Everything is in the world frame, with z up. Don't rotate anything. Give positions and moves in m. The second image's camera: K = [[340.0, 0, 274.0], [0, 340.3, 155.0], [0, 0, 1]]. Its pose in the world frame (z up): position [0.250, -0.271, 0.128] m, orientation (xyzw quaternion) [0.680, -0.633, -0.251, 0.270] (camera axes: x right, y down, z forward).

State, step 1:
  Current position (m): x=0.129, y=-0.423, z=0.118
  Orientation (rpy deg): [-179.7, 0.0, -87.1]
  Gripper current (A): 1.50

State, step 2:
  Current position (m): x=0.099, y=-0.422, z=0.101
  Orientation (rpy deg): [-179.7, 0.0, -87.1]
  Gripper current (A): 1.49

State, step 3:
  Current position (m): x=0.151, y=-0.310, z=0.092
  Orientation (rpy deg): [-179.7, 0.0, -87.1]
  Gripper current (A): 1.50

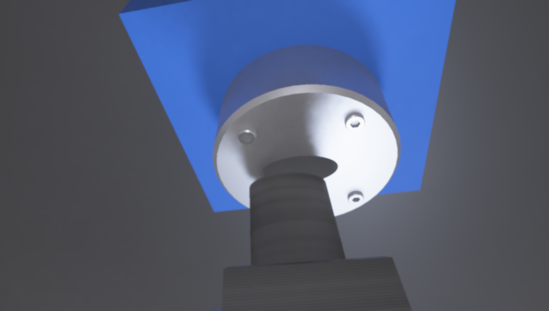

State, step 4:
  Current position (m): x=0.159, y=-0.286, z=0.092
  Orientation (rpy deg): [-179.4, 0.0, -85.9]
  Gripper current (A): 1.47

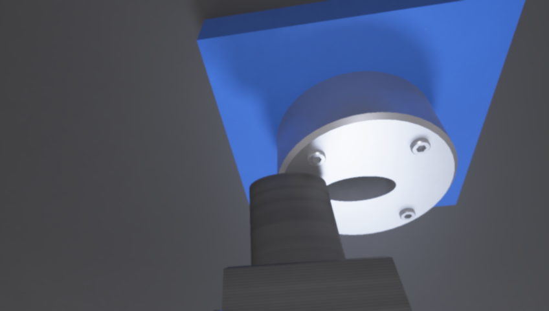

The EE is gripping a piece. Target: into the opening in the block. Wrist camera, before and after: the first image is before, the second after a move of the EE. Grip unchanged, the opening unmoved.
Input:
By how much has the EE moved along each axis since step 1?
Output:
x=0.030, y=0.137, z=-0.026
